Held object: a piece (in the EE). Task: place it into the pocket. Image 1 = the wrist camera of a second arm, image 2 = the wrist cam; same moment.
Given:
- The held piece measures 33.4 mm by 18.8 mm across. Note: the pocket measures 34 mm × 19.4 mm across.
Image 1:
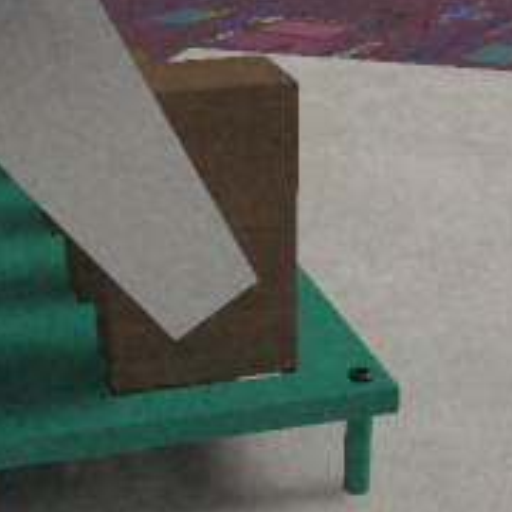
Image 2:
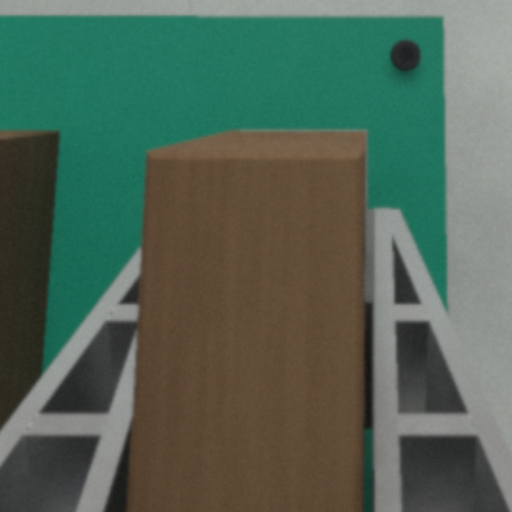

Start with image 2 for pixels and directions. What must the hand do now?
It's lined up and straight, so guide it straight in.

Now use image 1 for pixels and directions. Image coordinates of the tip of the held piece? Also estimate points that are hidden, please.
(195, 361)

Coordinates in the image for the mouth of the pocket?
(194, 362)

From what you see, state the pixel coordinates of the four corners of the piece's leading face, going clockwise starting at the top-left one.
(102, 352), (266, 332), (292, 370), (117, 393)

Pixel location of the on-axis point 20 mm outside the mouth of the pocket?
(189, 259)

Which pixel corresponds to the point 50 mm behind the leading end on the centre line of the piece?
(183, 82)

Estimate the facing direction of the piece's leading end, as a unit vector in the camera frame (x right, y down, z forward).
[0.01, 0.83, 0.55]

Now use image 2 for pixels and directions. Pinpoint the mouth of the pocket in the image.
(295, 260)

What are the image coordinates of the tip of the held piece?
(295, 258)

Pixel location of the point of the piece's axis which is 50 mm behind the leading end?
(250, 358)

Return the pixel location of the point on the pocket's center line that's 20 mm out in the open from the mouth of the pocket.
(281, 290)

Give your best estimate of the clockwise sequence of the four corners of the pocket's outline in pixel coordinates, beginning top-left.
(227, 130), (367, 130), (366, 399), (218, 399)

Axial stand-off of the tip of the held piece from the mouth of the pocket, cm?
0.02 cm

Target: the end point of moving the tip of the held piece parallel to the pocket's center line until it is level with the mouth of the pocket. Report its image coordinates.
(295, 258)

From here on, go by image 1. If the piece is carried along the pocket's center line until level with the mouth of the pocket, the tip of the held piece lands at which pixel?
(195, 362)
